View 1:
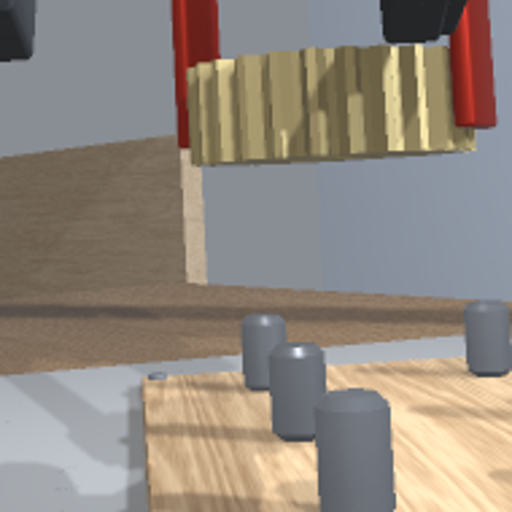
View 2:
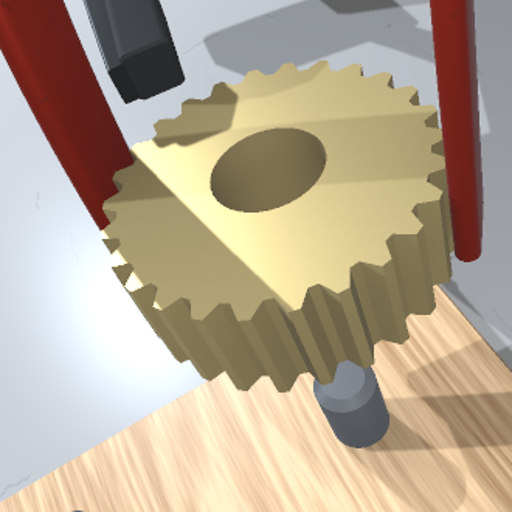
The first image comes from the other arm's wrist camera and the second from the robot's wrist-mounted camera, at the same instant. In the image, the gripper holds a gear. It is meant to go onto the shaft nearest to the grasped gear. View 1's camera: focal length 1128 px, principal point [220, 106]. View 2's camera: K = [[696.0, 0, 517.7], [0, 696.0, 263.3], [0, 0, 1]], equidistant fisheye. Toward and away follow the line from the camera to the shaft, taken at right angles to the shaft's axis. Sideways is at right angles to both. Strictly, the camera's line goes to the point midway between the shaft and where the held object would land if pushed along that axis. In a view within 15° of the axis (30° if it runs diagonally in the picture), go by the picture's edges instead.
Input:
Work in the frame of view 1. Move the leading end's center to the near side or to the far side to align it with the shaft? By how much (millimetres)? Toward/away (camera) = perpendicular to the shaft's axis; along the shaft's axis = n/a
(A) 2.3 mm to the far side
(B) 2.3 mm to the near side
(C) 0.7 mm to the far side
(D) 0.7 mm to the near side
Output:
D

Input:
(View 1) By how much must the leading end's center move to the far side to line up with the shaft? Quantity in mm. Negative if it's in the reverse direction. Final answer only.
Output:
-0.7

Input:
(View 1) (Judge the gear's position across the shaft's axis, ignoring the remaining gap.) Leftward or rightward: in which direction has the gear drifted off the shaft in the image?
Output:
Leftward

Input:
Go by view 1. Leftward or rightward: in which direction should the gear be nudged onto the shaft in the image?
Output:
Rightward

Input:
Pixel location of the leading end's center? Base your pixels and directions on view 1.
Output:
[331, 158]

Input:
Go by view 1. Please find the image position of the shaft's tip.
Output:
[350, 393]

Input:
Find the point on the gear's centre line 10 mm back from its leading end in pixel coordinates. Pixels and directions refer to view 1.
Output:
[328, 104]

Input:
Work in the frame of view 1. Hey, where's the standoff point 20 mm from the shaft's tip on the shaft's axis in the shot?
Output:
[344, 281]

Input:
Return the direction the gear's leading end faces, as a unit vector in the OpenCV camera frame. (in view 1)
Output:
[0.05, 1.00, -0.08]

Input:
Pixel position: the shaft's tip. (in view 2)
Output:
[342, 378]

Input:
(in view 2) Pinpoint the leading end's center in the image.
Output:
[295, 247]

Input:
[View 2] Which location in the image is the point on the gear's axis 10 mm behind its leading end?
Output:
[279, 203]

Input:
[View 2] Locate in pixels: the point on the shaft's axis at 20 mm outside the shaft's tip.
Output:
[320, 325]

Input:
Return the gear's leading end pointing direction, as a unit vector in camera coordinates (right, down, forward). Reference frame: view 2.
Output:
[0.00, 0.63, 0.78]

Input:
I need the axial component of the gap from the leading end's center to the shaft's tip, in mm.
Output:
42.3 mm

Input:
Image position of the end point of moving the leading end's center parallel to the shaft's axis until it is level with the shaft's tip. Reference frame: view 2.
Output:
[347, 379]

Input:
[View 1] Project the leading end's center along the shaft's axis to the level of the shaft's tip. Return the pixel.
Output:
[345, 392]
